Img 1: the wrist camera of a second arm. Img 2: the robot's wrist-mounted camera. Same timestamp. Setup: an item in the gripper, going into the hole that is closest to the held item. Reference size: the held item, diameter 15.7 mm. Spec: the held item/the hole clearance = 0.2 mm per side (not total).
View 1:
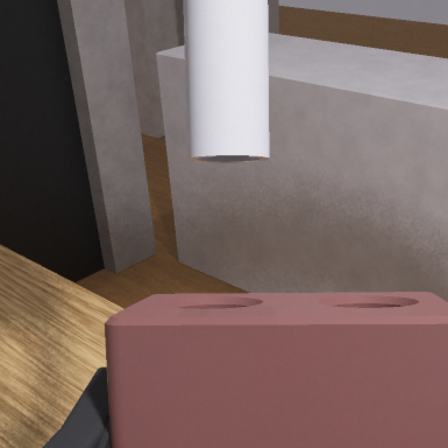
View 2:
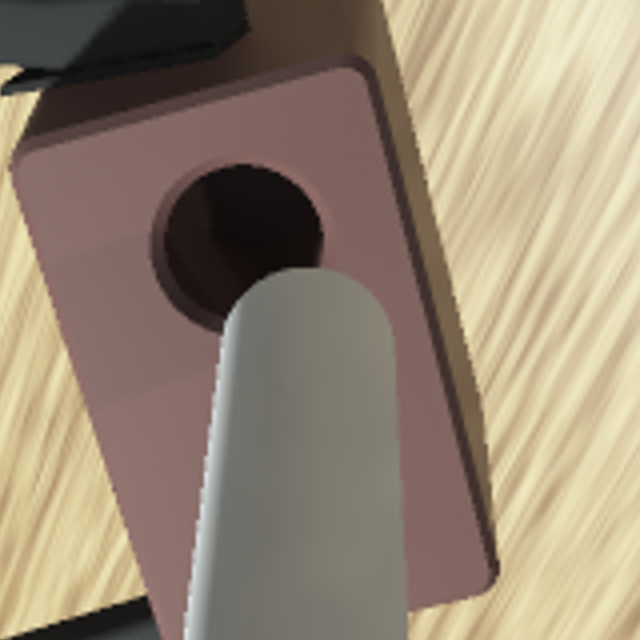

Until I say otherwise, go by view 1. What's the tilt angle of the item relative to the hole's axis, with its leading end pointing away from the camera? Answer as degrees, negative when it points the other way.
-1

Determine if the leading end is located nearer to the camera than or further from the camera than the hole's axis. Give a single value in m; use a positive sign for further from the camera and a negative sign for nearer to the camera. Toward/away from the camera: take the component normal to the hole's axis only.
0.0062

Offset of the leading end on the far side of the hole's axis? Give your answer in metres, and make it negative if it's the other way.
0.0062
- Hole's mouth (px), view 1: [213, 302]
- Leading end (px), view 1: [228, 159]
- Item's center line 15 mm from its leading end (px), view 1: [227, 77]
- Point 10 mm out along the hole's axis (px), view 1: [212, 249]
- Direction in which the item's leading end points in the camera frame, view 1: [0.01, 0.99, 0.16]
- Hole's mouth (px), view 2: [243, 247]
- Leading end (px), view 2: [307, 350]
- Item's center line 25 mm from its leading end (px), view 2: [303, 457]
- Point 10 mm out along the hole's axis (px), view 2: [238, 280]
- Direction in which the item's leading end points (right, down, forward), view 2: [0.05, -0.49, 0.87]
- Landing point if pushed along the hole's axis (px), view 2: [314, 257]
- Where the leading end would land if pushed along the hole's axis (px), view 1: [231, 298]
